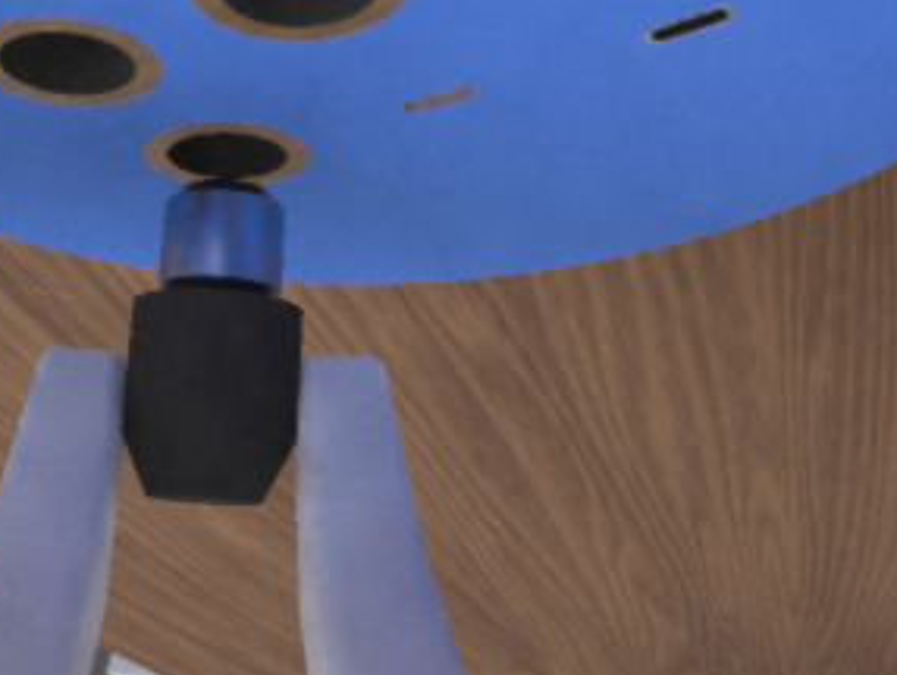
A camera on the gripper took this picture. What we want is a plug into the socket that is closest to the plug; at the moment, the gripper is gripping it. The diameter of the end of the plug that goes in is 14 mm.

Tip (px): [226, 192]
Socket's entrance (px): [227, 156]
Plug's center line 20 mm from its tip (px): [214, 360]
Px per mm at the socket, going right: 8.5
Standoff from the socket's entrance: 0.5 cm
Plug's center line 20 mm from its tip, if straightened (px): [220, 359]
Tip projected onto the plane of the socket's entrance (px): [227, 156]
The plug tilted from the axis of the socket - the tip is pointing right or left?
Right
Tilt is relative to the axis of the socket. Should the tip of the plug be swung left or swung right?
It should be swung left.
